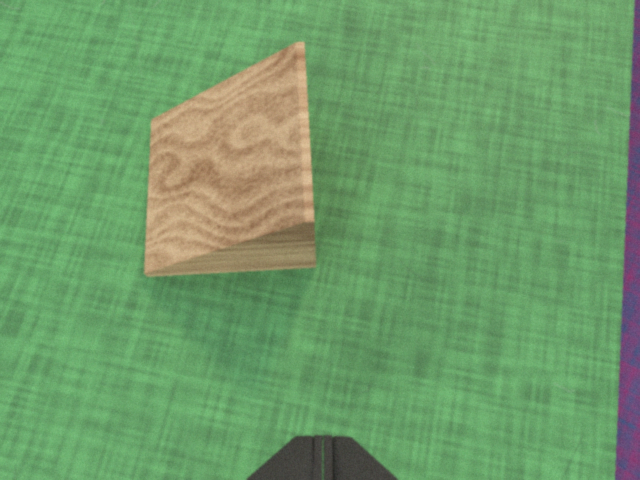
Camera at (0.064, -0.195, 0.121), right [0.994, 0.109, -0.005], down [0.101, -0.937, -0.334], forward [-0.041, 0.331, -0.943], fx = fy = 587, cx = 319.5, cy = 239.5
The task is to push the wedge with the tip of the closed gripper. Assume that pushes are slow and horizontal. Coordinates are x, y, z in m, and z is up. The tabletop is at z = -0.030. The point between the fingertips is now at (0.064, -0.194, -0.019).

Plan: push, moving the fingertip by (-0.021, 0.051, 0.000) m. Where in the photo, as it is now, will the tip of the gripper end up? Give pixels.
(262, 222)

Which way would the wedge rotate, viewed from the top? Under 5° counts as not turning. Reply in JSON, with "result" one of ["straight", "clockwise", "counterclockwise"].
{"result": "straight"}
